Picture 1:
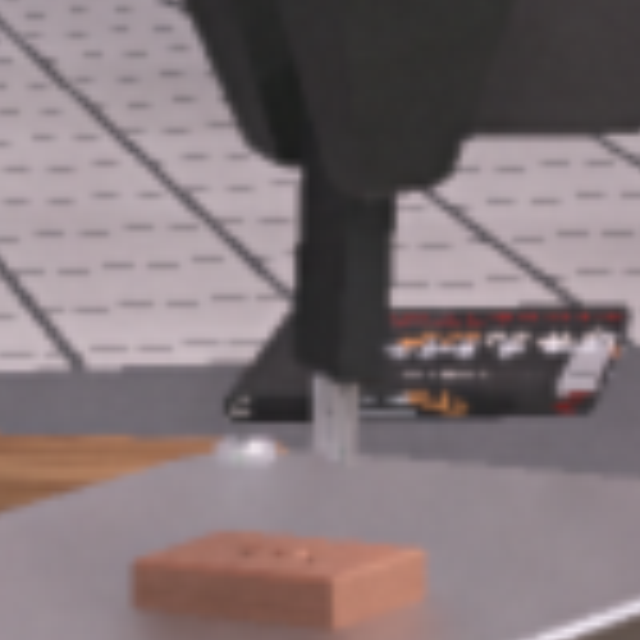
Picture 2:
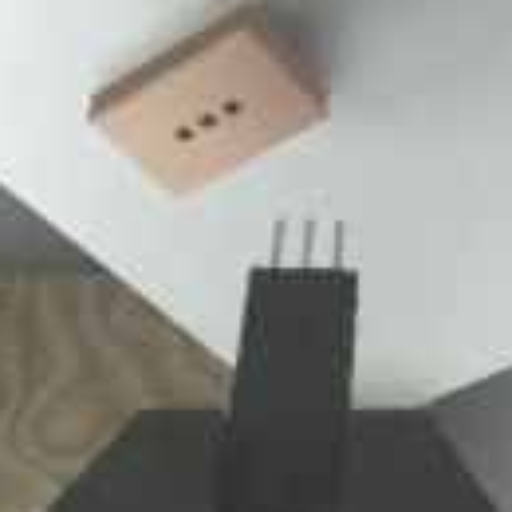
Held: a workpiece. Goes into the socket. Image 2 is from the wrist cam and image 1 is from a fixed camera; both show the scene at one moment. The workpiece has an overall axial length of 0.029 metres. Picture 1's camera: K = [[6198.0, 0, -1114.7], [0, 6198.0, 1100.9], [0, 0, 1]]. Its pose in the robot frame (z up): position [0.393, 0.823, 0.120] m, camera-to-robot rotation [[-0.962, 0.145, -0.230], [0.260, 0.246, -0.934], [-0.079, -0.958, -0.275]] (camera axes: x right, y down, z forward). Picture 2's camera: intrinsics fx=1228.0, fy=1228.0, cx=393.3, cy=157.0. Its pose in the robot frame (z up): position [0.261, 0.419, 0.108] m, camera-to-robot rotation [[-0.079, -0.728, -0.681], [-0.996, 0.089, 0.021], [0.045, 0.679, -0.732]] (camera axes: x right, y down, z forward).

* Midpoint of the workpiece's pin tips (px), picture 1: [332, 458]
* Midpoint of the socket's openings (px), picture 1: [277, 552]
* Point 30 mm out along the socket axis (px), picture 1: [269, 120]
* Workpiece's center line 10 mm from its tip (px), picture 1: [340, 319]
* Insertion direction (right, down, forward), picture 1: [0.08, 0.96, 0.27]
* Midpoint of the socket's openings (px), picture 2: [208, 122]
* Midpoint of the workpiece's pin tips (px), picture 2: [310, 222]
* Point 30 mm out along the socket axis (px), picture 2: [178, 425]
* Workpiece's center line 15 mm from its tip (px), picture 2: [295, 369]
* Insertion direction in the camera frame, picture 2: [-0.05, -0.68, 0.73]
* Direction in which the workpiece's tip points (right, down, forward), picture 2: [0.03, -0.71, 0.70]
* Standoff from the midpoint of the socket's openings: 4.5 mm
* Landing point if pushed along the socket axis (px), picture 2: [311, 185]
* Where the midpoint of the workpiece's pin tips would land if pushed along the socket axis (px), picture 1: [333, 520]
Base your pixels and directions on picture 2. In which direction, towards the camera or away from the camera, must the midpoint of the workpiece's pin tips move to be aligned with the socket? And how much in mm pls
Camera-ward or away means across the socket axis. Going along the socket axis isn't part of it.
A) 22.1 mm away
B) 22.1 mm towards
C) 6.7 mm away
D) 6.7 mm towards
D
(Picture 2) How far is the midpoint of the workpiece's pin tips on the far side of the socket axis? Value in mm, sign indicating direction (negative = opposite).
6.7
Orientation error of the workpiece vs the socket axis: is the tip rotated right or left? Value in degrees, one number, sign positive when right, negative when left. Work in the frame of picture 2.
4
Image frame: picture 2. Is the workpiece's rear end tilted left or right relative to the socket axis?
Left
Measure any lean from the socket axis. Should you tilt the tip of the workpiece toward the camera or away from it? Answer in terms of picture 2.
away
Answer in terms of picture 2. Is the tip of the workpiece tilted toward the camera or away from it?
toward
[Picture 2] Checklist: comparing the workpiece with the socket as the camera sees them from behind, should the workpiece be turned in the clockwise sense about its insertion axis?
No
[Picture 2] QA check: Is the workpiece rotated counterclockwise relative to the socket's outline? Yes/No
No
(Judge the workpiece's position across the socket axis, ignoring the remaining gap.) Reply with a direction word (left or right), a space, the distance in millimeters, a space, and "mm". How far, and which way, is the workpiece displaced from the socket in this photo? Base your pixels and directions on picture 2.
right 9.0 mm
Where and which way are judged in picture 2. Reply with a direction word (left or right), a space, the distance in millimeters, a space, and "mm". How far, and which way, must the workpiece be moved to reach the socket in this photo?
left 9.0 mm
